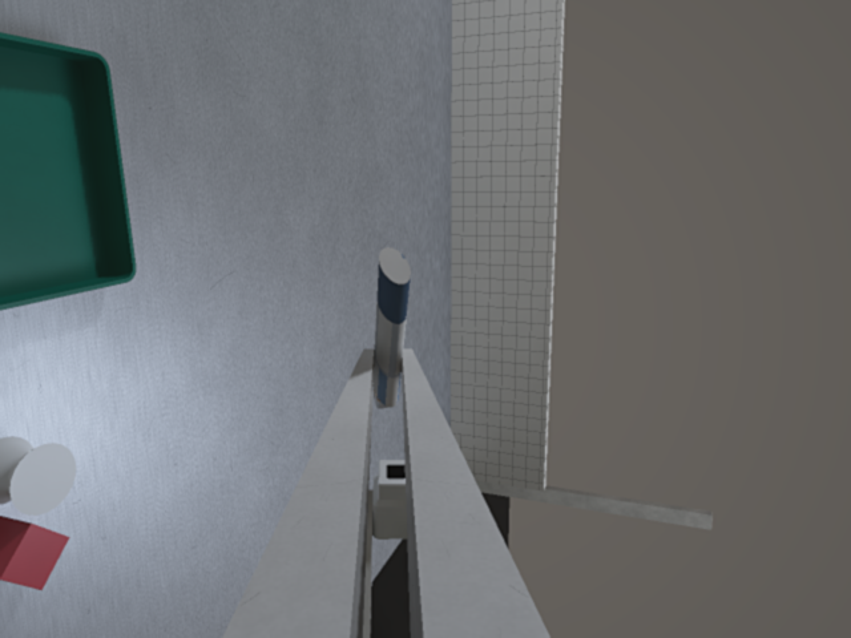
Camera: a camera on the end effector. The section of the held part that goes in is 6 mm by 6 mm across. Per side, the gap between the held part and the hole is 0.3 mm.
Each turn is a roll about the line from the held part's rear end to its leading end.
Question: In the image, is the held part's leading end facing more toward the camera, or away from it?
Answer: Away
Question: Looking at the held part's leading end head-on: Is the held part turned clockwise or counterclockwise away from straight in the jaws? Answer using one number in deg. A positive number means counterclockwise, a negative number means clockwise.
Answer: -15
